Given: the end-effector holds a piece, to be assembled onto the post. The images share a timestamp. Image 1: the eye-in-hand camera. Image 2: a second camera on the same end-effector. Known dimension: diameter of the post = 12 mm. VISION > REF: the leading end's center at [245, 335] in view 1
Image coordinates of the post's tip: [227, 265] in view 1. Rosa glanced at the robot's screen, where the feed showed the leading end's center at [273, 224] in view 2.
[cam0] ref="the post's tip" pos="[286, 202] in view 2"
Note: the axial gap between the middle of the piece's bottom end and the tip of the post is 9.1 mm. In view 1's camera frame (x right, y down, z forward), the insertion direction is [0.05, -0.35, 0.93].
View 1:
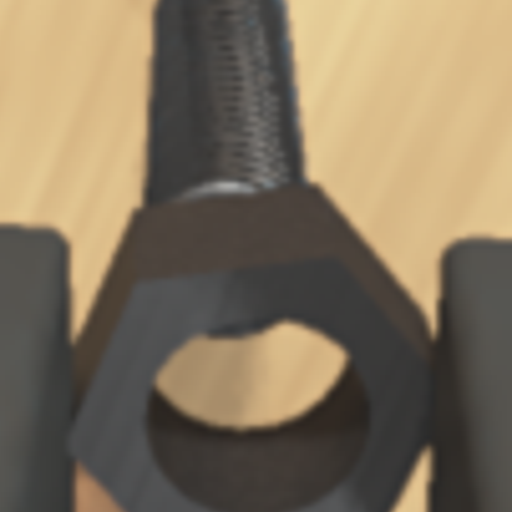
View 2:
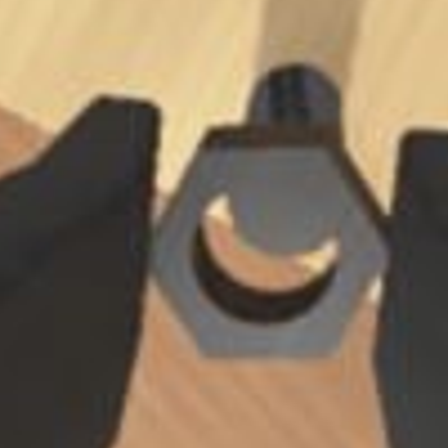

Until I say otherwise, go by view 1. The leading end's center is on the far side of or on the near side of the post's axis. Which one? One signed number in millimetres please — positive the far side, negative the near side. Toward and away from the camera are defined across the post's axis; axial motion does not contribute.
0.1
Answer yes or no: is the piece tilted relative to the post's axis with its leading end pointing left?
Yes
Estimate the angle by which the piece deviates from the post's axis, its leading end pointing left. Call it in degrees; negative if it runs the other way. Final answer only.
3
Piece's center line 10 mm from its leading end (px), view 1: [257, 419]
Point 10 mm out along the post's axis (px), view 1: [229, 341]
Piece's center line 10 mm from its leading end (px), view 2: [263, 255]
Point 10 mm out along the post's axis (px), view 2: [283, 228]
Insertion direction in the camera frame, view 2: [0.03, -0.23, 0.97]
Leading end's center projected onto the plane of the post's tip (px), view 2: [276, 200]
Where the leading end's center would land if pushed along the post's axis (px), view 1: [242, 266]
